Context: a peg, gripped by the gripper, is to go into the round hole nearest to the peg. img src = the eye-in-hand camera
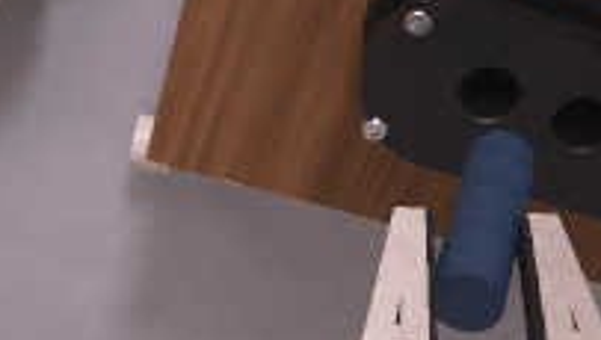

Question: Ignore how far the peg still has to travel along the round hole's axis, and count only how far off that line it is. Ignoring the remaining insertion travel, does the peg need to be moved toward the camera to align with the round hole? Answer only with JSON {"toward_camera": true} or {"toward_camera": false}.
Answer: {"toward_camera": false}
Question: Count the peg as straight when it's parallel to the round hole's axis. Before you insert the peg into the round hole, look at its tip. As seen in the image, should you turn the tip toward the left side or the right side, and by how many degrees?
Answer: The left side, 12.0 degrees
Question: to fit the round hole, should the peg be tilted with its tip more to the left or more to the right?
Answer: left
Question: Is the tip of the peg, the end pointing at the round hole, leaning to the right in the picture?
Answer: Yes
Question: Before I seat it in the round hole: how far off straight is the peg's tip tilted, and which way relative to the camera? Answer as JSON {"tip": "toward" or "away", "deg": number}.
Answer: {"tip": "away", "deg": 3.3}
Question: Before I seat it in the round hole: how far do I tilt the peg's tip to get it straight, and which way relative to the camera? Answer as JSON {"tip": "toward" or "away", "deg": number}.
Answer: {"tip": "toward", "deg": 3.3}
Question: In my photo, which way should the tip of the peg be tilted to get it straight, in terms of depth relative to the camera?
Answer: Toward the camera
